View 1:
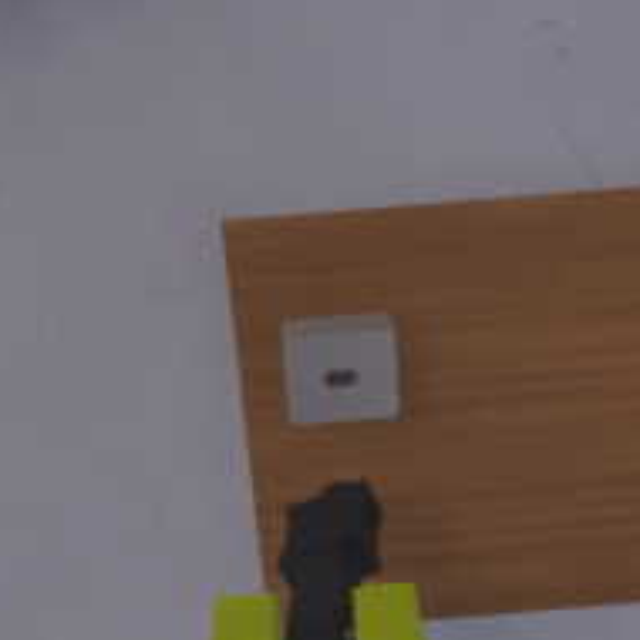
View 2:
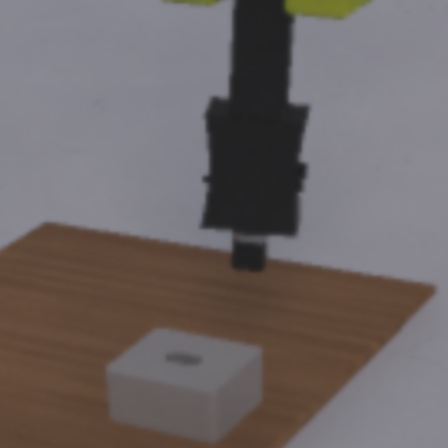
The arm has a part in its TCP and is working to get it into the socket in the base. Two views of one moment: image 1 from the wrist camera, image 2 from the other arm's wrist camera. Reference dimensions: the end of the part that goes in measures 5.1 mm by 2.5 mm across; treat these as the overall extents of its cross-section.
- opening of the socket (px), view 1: (341, 378)
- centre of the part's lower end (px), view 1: (337, 489)
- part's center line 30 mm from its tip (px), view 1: (326, 597)
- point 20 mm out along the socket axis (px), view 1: (349, 435)
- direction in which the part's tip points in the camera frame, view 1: [0.05, -0.53, 0.85]
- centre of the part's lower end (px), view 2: (248, 267)
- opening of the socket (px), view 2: (183, 358)
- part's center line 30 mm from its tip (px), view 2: (262, 52)
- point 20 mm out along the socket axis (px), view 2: (174, 219)
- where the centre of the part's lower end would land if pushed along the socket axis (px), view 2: (249, 317)
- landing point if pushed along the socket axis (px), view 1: (334, 466)

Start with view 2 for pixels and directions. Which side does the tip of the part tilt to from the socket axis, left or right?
left

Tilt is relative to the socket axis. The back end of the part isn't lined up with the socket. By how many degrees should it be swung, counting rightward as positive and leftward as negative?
-5°

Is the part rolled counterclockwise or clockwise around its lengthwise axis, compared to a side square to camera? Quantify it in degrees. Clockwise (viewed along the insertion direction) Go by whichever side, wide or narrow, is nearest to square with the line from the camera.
Unclear from this view: somewhere between 13 degrees clockwise and 32 degrees counterclockwise. A closer look or another angle would help.

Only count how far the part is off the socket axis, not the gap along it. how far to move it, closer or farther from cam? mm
closer, 12.7 mm

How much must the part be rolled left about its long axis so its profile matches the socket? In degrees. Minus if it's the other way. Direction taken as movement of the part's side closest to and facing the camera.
21

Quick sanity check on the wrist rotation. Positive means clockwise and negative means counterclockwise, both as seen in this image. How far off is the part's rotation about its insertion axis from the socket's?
-21°

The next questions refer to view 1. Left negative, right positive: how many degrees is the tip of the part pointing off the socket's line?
6°
